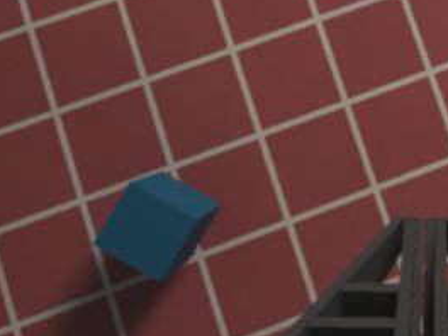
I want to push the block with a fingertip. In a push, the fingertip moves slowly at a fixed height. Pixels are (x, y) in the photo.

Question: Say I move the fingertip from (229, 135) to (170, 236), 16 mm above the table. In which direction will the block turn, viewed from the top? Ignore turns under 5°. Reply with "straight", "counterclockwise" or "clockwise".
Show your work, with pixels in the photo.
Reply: In the photo, it goes mostly down.
The center of mass is at (160, 223).
The push's line passes right of the center of mass.
Pushing down, right of the center of mass, turns it clockwise.
Answer: clockwise
